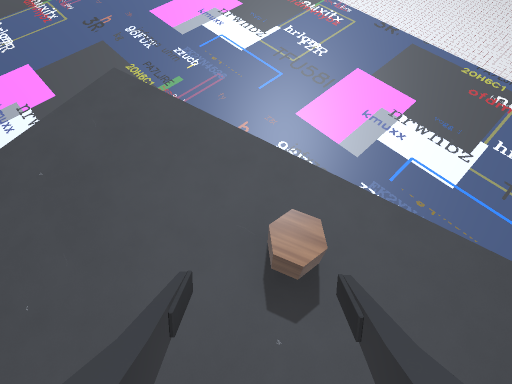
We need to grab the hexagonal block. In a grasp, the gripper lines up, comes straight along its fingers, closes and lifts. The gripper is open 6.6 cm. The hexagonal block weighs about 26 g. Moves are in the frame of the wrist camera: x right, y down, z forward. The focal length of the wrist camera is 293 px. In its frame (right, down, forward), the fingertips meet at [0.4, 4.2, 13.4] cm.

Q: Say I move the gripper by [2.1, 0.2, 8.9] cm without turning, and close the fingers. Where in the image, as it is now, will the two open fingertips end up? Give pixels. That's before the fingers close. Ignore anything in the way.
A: [244, 248] and [331, 249]

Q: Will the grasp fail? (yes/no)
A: no

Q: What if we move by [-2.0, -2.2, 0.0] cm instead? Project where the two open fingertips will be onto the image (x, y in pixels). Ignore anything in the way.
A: [149, 232] and [292, 235]

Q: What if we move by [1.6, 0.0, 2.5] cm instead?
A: [232, 266] and [353, 269]

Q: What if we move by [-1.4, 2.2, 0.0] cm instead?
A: [162, 329] and [305, 333]

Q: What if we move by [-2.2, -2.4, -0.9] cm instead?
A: [137, 231] and [291, 234]

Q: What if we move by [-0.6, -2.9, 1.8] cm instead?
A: [189, 215] and [316, 217]

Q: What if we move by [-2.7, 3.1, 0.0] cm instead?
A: [134, 348] and [277, 351]
